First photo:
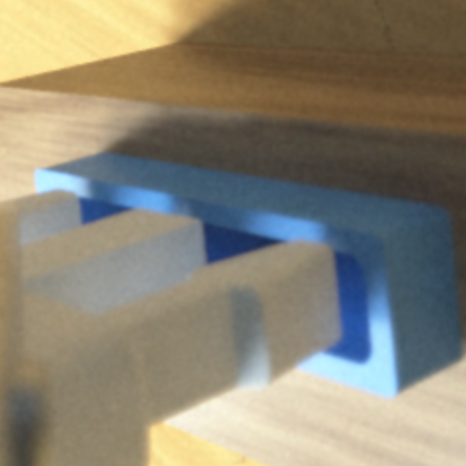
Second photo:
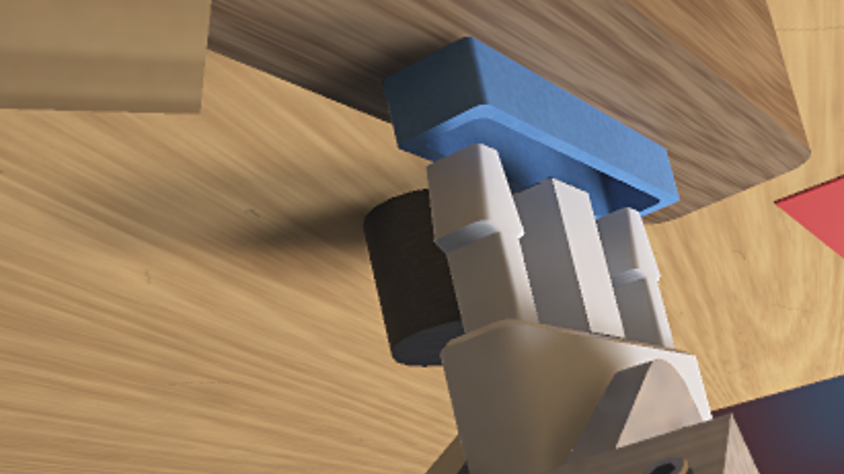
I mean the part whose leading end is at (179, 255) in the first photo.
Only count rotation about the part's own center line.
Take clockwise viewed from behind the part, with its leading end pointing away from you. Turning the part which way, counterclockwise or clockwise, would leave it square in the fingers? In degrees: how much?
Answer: 10 deg clockwise
